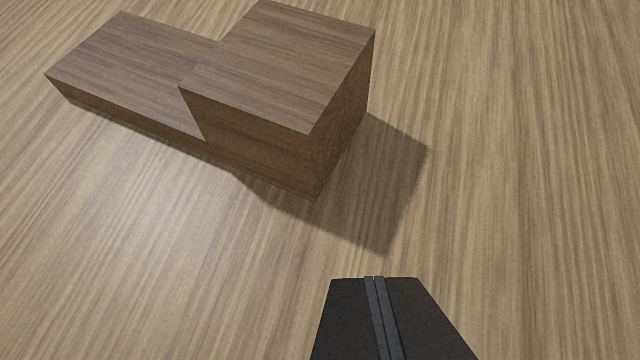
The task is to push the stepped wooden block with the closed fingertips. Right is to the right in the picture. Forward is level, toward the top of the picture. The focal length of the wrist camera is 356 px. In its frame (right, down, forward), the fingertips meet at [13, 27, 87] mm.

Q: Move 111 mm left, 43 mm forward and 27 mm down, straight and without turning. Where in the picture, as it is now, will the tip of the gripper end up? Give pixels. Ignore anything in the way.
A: [67, 194]

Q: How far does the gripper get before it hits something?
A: All the way

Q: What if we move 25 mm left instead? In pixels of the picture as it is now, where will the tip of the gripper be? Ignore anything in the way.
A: [269, 289]
